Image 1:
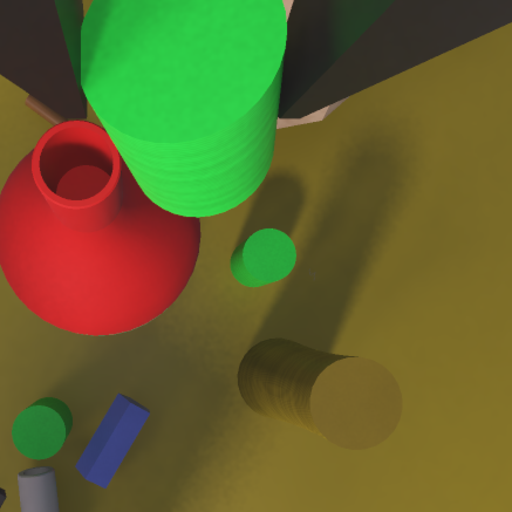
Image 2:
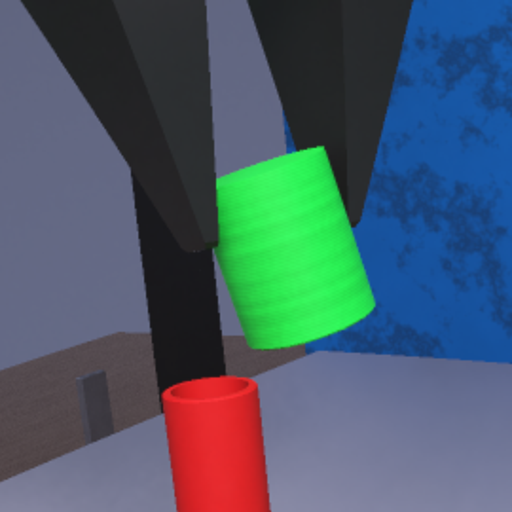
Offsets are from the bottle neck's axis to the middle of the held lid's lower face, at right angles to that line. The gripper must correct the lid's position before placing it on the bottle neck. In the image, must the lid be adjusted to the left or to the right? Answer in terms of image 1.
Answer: To the left
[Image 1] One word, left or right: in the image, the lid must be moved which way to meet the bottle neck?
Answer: left
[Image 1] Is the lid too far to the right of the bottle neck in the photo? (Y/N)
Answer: Y
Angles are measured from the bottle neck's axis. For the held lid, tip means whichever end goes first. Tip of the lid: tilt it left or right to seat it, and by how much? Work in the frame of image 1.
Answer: Left by 13.2°
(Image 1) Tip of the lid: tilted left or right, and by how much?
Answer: Right by 13.2°
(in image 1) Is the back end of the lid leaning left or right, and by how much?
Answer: Left, 13.2°
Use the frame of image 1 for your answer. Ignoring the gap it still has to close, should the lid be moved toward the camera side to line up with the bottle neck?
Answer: Yes
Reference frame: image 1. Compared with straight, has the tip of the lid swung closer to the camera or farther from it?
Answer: closer
